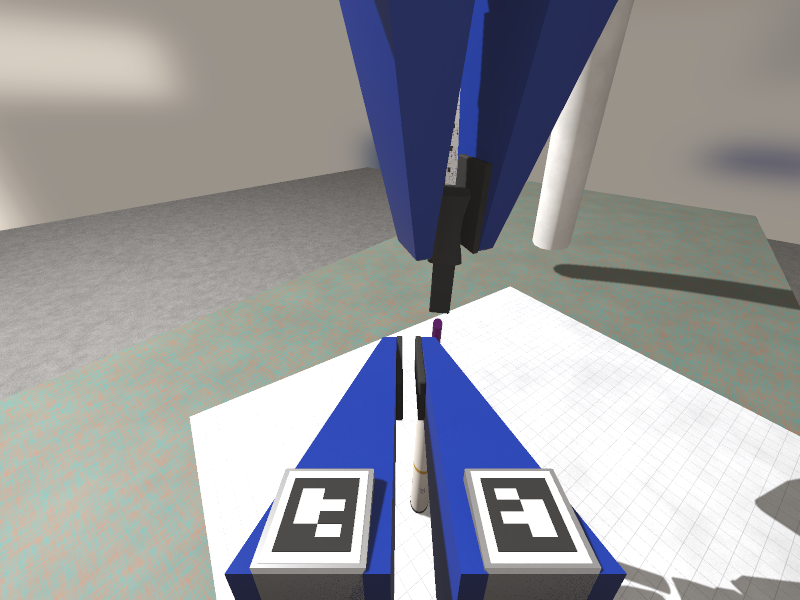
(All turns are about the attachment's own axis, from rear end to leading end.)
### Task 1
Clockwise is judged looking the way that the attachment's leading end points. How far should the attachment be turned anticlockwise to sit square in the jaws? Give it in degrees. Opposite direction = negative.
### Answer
29
